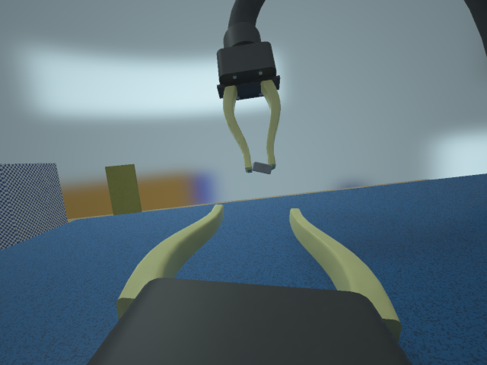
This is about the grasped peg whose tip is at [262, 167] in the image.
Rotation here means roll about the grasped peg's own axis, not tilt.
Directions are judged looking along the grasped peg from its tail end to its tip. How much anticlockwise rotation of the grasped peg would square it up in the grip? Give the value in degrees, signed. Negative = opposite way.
-19.7

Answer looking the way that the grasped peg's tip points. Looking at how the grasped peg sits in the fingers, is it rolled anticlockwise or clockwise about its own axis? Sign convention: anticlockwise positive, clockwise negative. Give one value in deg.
+19.7

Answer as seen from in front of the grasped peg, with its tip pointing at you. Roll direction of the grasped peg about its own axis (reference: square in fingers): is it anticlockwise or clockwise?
Clockwise
